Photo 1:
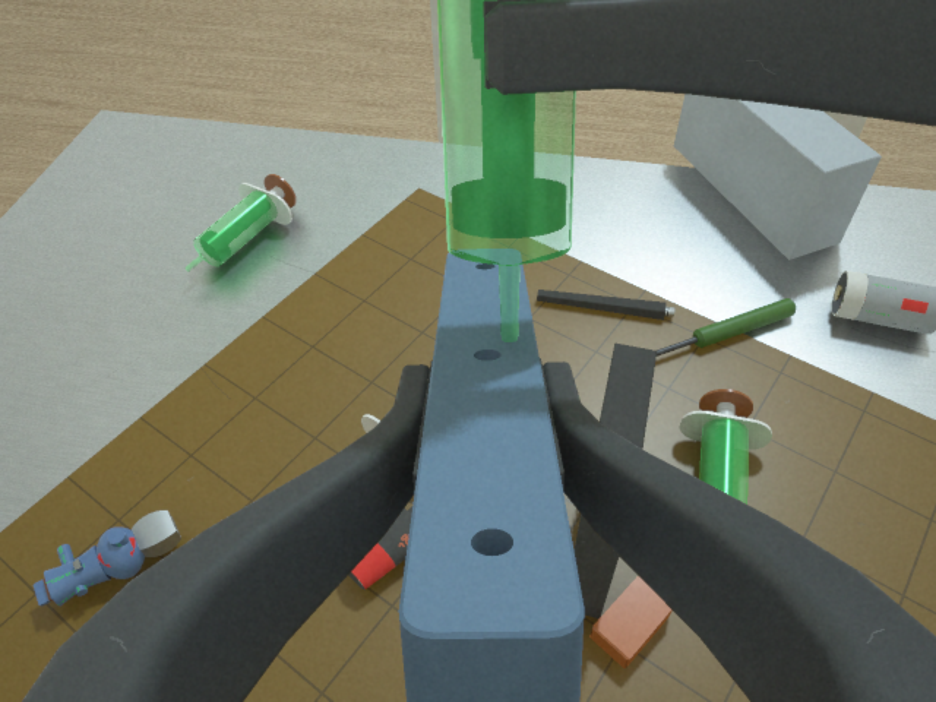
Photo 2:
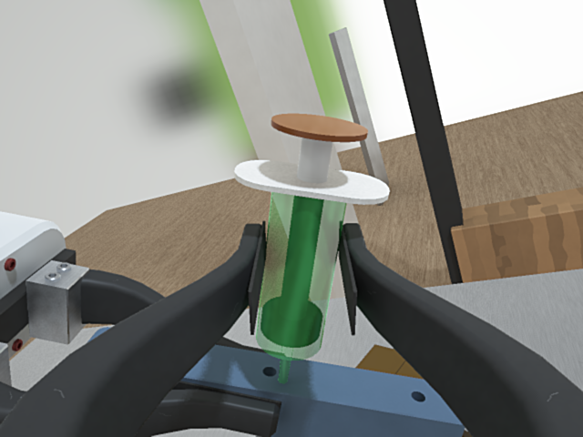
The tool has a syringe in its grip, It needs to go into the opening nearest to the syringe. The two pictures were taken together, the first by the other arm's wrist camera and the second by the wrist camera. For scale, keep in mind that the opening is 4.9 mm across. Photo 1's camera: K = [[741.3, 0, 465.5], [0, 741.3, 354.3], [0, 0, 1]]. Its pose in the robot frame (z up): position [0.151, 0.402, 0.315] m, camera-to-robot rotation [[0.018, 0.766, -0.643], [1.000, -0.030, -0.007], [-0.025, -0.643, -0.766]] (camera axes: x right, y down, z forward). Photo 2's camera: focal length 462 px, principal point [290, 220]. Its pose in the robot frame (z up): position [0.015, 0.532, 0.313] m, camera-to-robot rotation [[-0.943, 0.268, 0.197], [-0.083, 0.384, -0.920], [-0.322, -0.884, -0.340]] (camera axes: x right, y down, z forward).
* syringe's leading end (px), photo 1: [509, 339]
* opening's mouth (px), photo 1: [487, 354]
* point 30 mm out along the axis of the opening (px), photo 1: [484, 183]
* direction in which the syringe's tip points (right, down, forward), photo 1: [0.03, 0.91, 0.41]
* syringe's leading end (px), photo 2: [282, 380]
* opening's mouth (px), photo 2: [269, 371]
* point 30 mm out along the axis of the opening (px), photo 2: [279, 298]
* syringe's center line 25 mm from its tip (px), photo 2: [291, 318]
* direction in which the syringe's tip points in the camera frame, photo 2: [-0.12, 0.91, 0.39]
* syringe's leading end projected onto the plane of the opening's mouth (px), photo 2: [282, 382]
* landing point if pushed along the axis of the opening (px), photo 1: [509, 343]

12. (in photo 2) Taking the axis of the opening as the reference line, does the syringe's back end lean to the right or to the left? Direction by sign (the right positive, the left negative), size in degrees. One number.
0

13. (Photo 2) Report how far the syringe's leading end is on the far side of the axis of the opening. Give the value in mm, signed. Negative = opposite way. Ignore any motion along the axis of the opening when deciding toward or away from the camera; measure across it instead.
-4.3

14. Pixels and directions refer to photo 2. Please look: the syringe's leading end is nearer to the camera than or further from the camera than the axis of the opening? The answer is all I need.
nearer

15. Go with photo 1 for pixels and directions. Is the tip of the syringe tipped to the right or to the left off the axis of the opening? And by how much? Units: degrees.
0°
